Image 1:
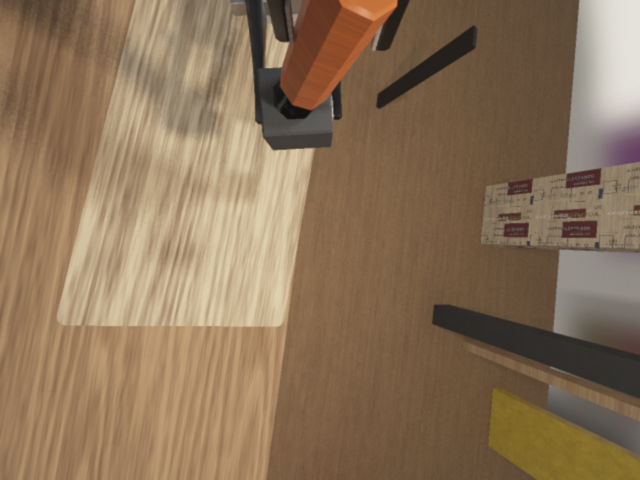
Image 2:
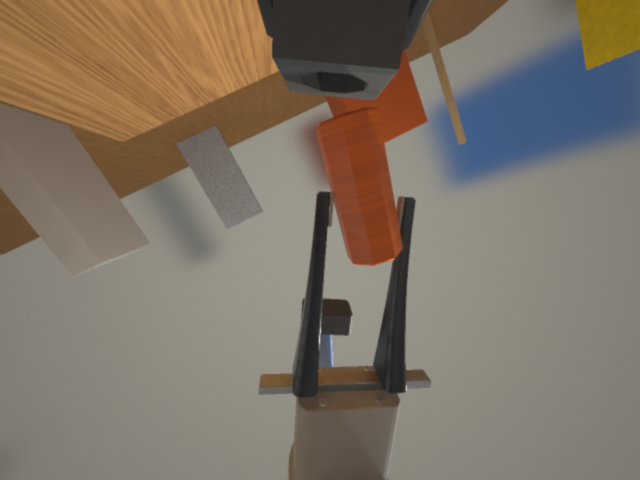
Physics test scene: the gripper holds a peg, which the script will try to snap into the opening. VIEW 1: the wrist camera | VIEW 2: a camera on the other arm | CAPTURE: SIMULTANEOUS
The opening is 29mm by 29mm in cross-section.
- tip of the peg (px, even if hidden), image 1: (303, 84)
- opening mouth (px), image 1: (295, 96)
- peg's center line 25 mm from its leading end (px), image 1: (317, 58)
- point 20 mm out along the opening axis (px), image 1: (291, 79)
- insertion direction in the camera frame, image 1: [0.01, -0.10, 0.99]
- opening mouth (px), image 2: (333, 83)
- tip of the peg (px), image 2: (344, 117)
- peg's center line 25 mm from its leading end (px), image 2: (356, 170)
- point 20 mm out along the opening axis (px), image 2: (329, 131)
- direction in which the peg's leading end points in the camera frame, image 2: [-0.26, -0.92, -0.30]
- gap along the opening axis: 13.2 mm
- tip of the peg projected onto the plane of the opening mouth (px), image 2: (348, 85)
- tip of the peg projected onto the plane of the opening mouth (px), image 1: (305, 95)
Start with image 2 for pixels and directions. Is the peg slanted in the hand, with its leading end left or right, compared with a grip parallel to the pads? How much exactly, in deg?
20 degrees left
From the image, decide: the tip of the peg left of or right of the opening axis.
right
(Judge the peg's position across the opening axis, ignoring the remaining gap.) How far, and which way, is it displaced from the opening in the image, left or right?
6.7 mm right
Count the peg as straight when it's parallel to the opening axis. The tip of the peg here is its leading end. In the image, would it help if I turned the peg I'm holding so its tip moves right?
Yes
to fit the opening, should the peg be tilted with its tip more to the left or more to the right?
right
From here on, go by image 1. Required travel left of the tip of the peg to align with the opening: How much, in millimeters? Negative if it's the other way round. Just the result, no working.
6.6
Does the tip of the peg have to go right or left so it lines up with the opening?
left
